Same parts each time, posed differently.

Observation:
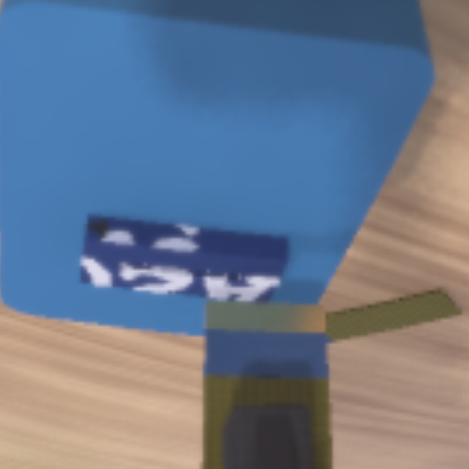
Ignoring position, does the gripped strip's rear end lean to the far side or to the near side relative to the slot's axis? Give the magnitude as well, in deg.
far side, 2°
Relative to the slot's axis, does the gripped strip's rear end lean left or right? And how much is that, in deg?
right, 2°
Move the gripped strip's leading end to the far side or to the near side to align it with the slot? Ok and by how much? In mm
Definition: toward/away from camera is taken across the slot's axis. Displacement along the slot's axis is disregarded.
near side, 1.4 mm
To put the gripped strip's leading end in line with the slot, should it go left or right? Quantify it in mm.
left, 10.5 mm

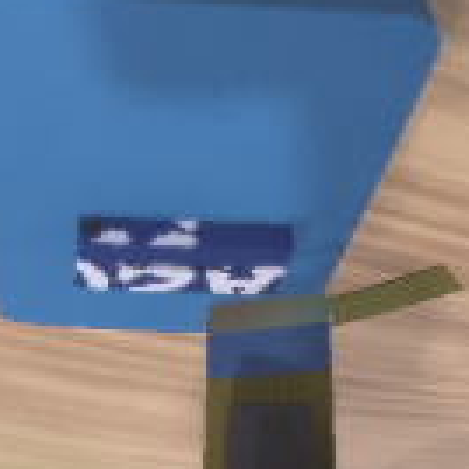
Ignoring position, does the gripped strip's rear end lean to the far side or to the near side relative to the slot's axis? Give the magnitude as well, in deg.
far side, 3°
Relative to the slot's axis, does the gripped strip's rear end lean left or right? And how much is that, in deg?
left, 3°
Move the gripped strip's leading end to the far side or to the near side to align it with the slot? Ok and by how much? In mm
near side, 5.7 mm
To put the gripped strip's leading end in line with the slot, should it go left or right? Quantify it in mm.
left, 10.1 mm

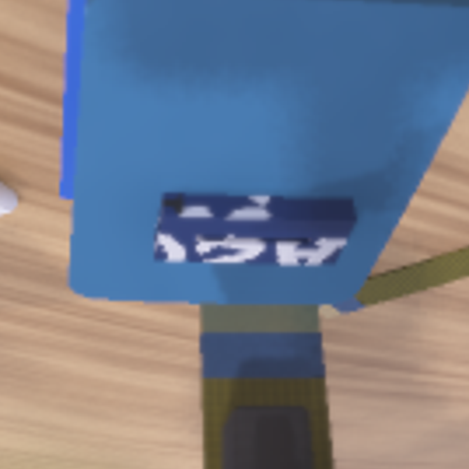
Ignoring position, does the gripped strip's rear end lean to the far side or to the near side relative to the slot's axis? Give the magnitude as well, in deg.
0°
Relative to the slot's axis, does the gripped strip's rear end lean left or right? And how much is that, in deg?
0°
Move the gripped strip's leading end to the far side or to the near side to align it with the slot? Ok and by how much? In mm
0.0 mm
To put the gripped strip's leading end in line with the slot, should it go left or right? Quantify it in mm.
0.0 mm

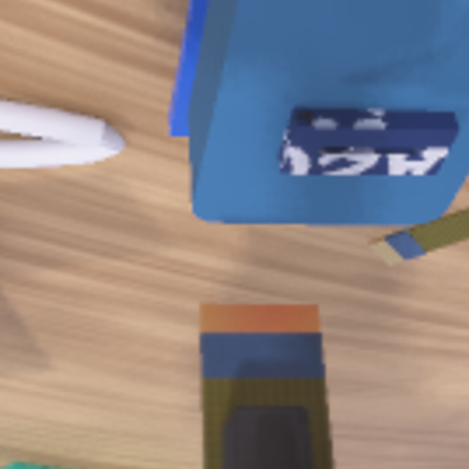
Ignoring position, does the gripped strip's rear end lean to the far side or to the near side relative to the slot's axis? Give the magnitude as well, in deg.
far side, 1°
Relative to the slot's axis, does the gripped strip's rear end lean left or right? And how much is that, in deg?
0°
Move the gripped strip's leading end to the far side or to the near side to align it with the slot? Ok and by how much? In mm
far side, 6.9 mm
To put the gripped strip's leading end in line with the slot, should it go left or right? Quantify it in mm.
right, 17.8 mm

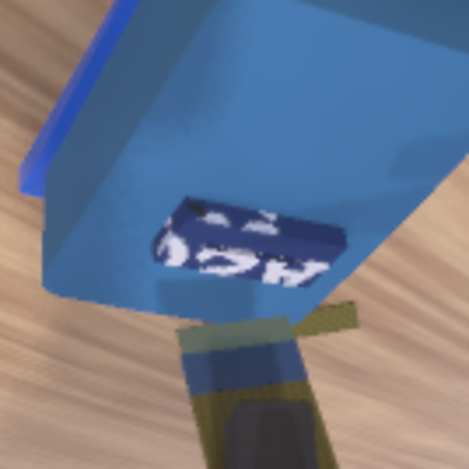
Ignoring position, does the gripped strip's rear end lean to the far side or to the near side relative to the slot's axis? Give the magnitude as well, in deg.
near side, 5°
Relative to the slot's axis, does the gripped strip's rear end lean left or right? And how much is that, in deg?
right, 8°
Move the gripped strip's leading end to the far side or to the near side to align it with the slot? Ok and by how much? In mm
far side, 2.5 mm
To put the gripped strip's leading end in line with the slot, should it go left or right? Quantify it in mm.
right, 3.9 mm

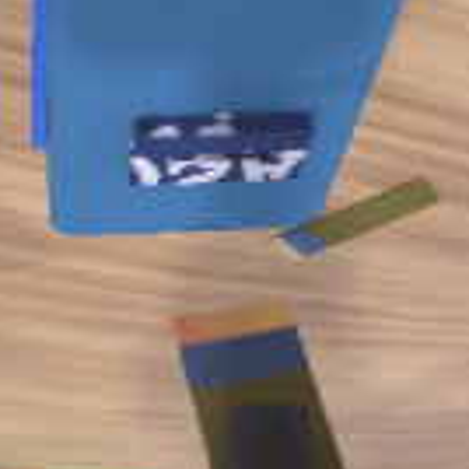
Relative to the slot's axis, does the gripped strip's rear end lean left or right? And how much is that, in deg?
right, 7°
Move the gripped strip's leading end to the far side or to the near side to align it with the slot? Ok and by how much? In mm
far side, 0.6 mm
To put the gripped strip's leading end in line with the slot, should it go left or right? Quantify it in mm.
right, 2.6 mm

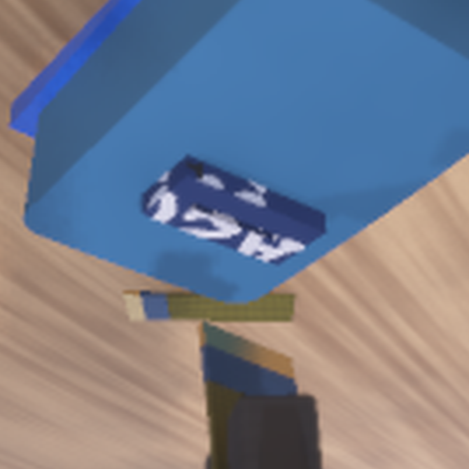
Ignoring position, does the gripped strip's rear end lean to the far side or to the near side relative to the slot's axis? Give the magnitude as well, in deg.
near side, 16°
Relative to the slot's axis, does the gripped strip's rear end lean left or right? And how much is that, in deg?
right, 5°
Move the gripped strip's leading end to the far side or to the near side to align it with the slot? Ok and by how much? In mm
near side, 1.6 mm
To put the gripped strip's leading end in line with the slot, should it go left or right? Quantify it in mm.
left, 0.8 mm

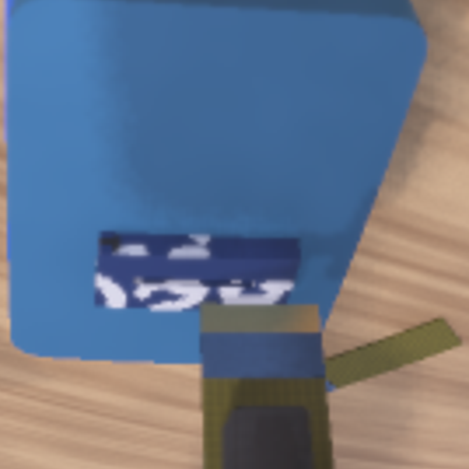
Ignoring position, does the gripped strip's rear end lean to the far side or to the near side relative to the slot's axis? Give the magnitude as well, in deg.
far side, 8°
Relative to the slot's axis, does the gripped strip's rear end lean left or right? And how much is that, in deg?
left, 2°
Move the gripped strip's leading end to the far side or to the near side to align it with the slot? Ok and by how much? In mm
near side, 1.5 mm
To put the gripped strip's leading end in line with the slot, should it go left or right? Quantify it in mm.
left, 7.6 mm
